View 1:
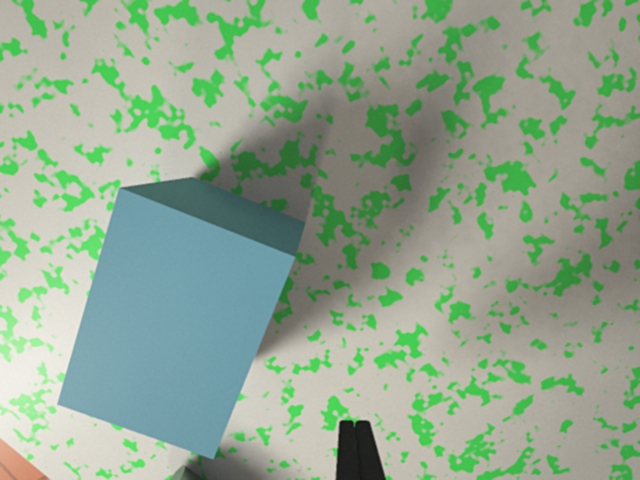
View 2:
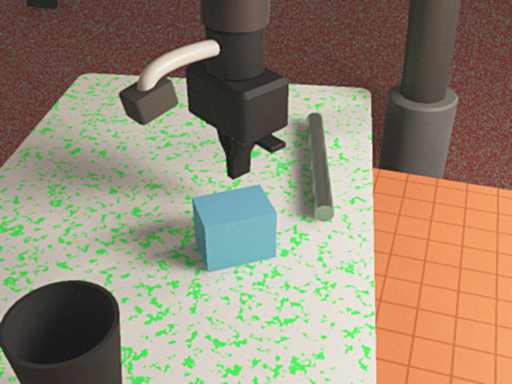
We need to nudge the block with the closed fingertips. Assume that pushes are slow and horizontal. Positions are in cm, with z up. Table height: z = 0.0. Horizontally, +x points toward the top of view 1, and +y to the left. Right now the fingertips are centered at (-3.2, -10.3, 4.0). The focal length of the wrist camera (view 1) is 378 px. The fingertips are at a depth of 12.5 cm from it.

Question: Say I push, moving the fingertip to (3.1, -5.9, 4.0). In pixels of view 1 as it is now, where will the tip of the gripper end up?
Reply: (210, 268)

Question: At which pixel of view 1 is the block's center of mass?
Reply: (201, 298)

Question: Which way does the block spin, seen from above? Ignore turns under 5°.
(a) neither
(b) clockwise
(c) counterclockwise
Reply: c

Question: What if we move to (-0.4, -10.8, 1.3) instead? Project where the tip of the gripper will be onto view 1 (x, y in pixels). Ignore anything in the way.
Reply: (364, 336)

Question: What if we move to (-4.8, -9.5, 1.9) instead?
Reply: (330, 446)

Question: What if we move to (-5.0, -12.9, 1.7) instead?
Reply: (415, 448)

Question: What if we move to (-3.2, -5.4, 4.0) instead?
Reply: (207, 449)
